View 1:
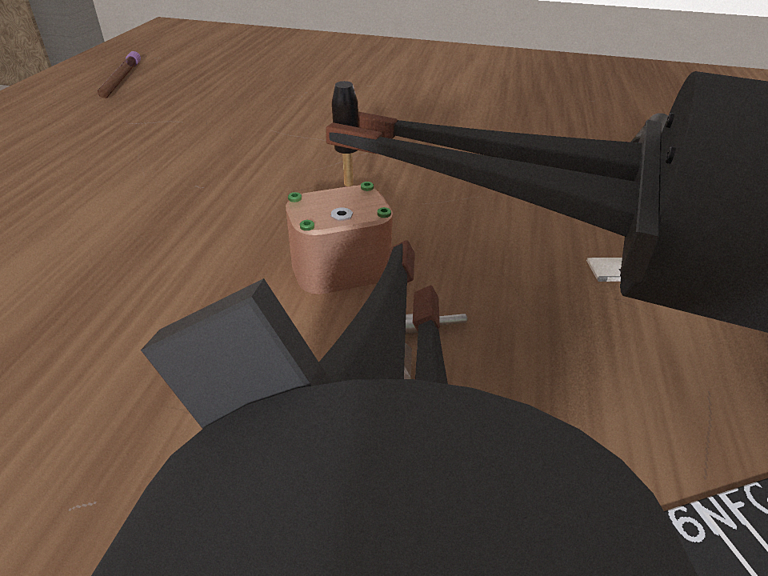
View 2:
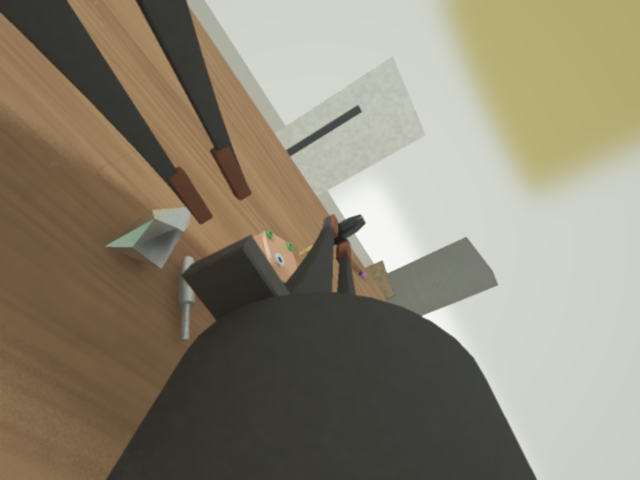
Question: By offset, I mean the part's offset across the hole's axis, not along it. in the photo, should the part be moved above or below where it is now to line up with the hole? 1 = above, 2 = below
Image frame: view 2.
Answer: 1
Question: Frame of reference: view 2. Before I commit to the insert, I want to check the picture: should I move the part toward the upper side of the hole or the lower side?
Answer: Move it toward the upper side in the picture.
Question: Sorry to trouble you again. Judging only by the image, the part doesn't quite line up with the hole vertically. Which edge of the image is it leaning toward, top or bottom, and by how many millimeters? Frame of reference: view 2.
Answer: Bottom, 4 mm
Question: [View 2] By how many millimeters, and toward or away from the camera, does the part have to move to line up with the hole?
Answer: 1 mm away from the camera.
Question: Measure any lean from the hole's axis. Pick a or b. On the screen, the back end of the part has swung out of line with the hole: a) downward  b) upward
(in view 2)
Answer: b
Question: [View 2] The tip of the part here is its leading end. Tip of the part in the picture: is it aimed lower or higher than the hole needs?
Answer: lower
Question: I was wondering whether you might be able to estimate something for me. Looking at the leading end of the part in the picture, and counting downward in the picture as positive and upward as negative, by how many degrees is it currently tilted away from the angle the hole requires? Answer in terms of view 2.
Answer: +3°
